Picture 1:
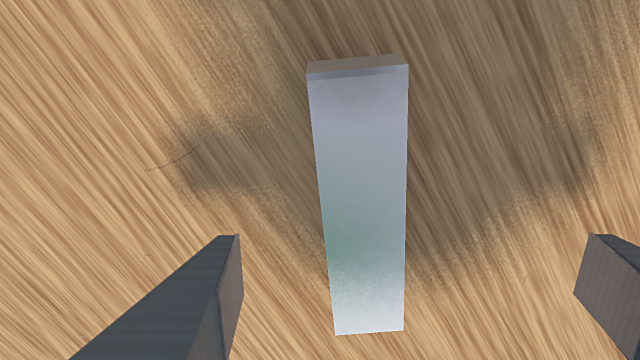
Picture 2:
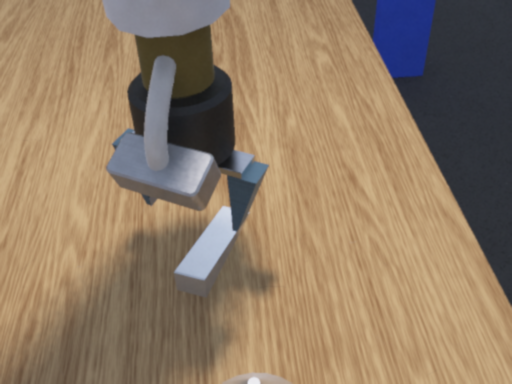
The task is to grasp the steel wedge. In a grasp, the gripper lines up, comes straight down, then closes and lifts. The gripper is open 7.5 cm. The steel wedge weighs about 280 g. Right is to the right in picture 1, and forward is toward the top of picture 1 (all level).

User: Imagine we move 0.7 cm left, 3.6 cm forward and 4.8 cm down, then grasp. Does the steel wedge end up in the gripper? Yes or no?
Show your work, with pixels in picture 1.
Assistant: Open fingertips: (236, 64) and (496, 63)
Their height above the table: 1.0 cm
Way in: clear.
The fingers overlap it by 1.2 cm from their tips.
Width at the pads: 2.7 cm
Once gripped, the pads press on it head-on.
Weight: about 280 g
Center of mass: (360, 184), 3.7 cm horizontally from the middle of where it's gripped
The pads can hold that.
Answer: Yes

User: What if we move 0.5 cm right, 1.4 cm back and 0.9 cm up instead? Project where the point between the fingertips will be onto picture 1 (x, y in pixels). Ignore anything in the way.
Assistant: (438, 341)

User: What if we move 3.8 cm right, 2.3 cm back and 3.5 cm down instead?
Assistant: (504, 261)
